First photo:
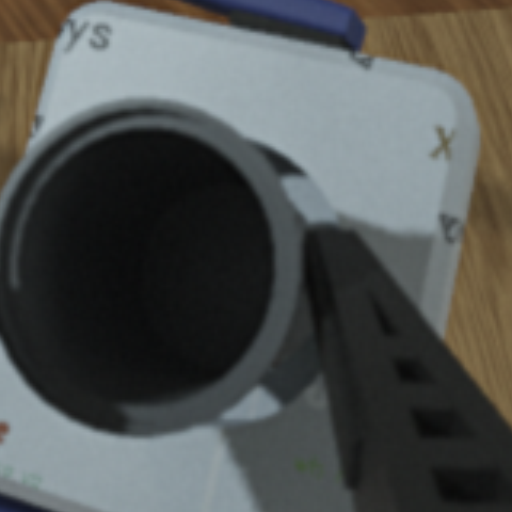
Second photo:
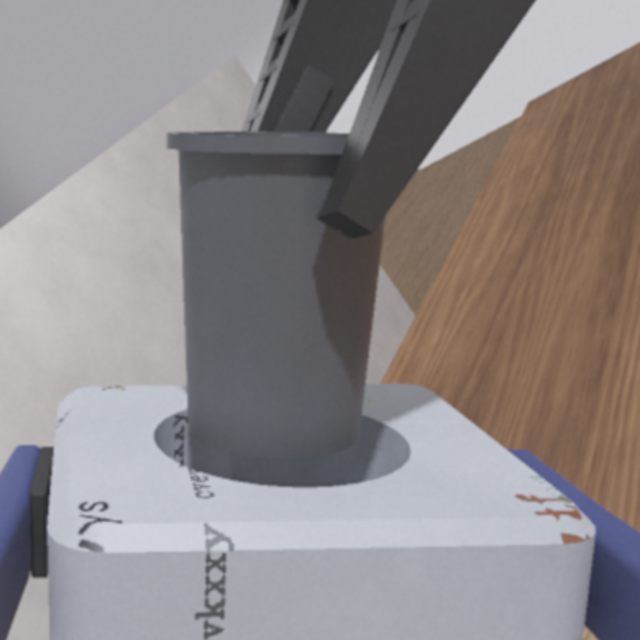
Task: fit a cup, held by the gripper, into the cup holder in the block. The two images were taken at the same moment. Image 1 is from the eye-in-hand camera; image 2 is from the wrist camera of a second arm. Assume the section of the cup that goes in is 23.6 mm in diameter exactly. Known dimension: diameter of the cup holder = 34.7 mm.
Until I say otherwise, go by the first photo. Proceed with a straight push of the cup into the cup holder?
Yes. It's lined up and straight, so guide it straight in.
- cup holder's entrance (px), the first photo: (209, 275)
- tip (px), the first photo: (227, 276)
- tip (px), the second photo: (272, 427)
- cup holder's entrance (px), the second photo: (279, 437)
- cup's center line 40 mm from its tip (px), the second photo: (284, 135)
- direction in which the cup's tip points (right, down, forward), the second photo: [-0.01, 0.98, 0.21]
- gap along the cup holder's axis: 0.7 mm
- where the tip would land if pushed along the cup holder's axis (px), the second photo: (272, 431)
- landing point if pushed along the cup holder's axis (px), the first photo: (229, 276)
